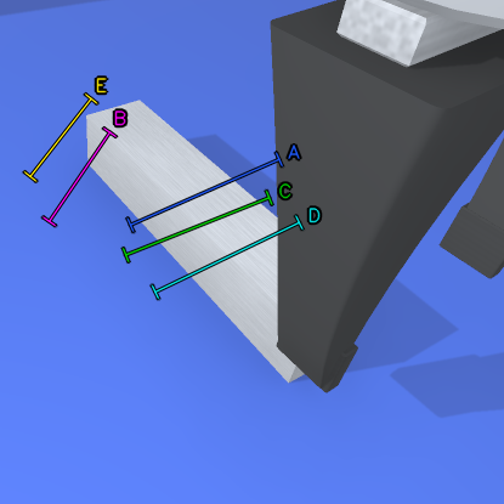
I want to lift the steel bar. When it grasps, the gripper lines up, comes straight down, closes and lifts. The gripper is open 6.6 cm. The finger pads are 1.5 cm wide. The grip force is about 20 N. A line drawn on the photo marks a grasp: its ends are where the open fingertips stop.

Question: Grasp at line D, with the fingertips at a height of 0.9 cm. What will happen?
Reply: It's held firmly, and lifts cleanly.
